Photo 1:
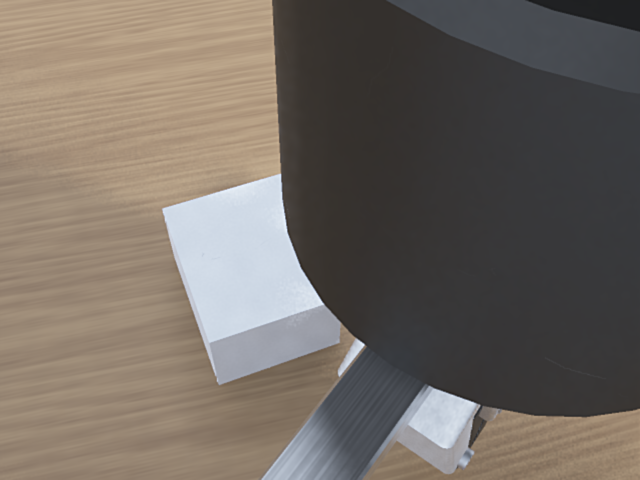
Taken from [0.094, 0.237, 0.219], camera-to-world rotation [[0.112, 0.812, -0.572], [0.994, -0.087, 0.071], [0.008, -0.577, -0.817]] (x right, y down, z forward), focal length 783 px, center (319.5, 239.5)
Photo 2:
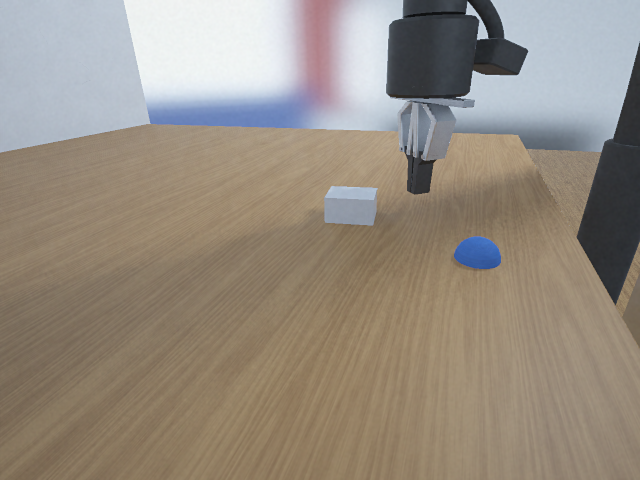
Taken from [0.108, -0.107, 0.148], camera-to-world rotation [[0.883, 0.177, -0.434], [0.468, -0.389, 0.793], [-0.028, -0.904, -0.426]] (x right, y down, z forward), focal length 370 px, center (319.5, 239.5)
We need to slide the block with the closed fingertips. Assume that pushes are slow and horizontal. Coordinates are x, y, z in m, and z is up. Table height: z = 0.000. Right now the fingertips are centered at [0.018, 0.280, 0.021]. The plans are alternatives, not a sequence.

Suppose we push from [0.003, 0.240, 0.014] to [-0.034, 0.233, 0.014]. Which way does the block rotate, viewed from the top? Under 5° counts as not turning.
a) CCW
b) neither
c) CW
b

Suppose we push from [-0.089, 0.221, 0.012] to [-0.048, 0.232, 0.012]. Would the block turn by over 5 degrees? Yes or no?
No

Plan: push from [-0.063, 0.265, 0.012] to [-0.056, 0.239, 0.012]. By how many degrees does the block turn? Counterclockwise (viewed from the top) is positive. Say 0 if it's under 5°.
29

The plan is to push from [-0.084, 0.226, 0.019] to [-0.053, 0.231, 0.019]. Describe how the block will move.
It slides along with almost no turn.

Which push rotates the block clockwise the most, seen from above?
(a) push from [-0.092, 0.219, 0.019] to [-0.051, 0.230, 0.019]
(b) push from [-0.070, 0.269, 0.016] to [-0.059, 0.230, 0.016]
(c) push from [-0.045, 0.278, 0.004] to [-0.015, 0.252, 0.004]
(c)

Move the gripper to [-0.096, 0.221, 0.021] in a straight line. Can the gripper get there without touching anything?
No
